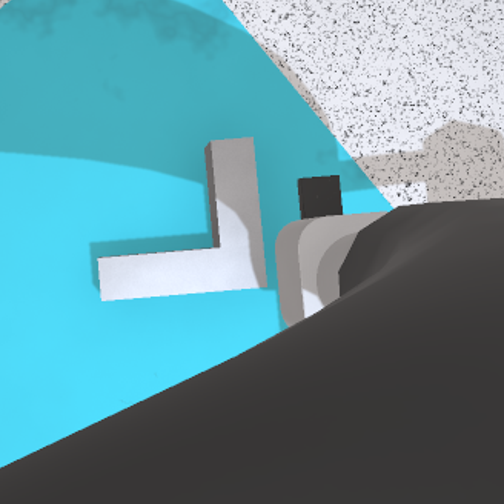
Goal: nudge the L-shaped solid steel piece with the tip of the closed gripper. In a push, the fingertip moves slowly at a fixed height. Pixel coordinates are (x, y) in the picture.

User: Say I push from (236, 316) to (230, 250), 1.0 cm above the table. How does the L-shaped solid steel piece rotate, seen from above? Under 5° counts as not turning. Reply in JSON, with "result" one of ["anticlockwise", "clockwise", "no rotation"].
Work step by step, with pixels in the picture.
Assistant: In the picture, it goes mostly up.
The center of mass is at (200, 240).
The push's line passes right of the center of mass.
Pushing up, right of the center of mass, turns it counterclockwise.
Answer: {"result": "anticlockwise"}
